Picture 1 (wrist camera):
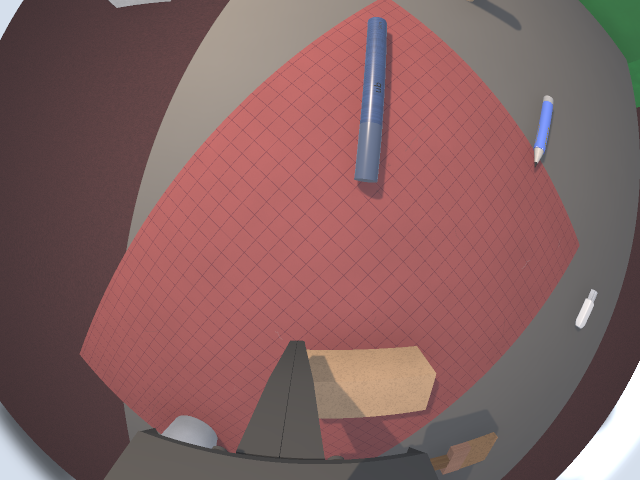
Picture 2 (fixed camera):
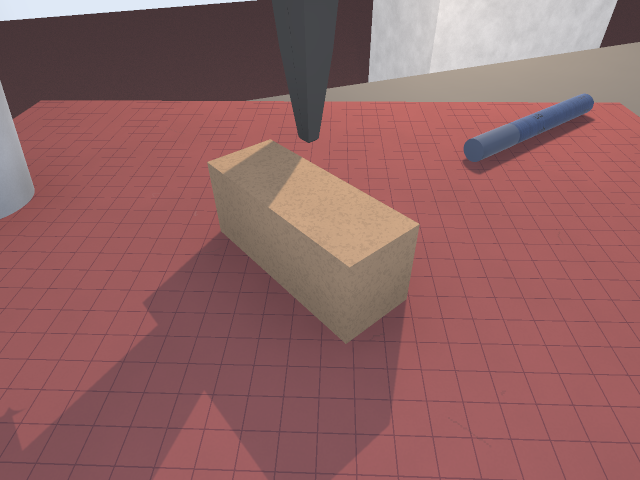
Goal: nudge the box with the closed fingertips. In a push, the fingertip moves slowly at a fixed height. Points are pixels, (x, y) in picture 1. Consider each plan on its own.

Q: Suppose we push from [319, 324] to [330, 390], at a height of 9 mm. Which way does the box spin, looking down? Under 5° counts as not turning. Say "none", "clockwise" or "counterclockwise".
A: counterclockwise

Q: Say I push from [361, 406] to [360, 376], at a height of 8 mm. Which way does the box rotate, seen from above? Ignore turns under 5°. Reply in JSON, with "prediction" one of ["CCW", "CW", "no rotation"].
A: {"prediction": "no rotation"}

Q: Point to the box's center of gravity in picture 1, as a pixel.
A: [362, 382]

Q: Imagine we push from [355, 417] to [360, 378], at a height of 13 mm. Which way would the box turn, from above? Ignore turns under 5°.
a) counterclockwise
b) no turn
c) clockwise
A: b

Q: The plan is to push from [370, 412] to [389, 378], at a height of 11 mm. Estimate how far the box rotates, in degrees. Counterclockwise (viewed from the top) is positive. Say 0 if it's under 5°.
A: 21

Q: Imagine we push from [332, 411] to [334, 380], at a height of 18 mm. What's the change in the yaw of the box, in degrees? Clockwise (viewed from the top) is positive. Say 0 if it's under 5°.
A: 24

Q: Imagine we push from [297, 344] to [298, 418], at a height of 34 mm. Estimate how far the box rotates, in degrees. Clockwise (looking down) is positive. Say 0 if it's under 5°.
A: -39

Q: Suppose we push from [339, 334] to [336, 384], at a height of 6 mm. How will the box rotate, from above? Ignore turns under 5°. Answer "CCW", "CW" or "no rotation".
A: CCW

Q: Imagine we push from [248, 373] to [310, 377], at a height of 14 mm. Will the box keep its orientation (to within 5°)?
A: Yes.
